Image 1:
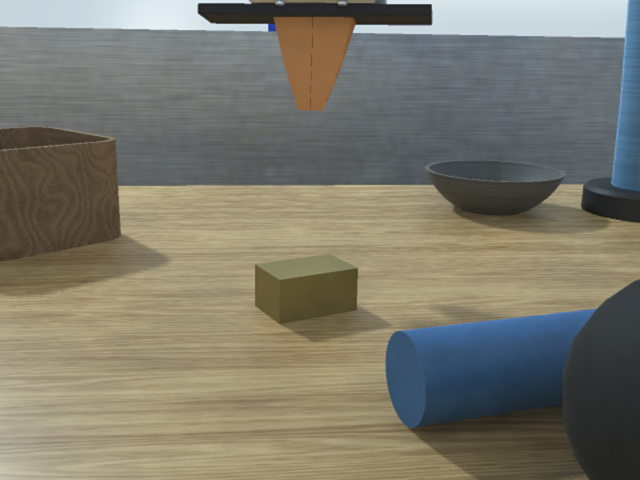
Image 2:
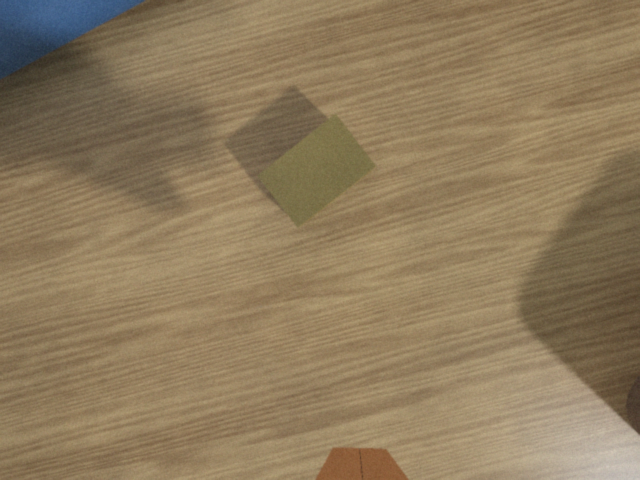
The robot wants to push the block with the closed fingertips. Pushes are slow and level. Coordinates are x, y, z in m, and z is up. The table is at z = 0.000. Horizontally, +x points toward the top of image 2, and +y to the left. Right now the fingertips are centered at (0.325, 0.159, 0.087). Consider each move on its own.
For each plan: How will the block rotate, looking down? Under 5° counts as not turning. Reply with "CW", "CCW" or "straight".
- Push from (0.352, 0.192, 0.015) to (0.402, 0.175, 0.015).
straight
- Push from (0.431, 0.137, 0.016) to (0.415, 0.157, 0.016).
straight
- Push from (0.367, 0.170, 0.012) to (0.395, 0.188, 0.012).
CW
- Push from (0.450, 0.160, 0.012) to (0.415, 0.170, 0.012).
straight
